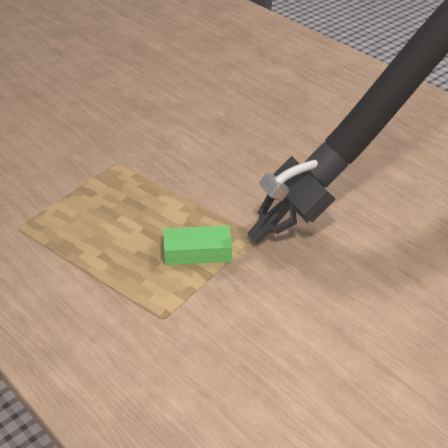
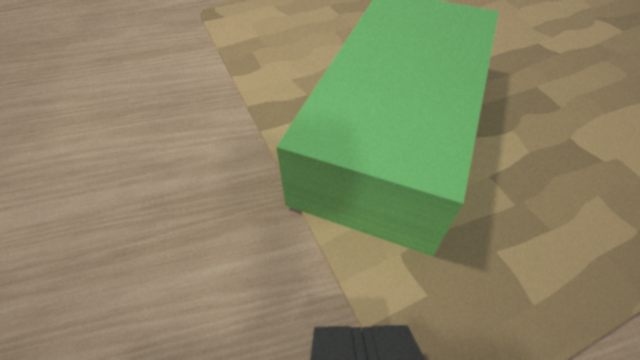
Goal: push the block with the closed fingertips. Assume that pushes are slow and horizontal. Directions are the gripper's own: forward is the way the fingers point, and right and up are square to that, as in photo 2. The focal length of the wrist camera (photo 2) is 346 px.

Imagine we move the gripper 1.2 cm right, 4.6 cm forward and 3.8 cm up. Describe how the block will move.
It slides along with almost no turn.

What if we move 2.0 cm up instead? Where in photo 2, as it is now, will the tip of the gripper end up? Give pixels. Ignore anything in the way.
(361, 272)

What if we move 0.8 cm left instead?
(329, 345)

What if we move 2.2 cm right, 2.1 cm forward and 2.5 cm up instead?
(427, 223)
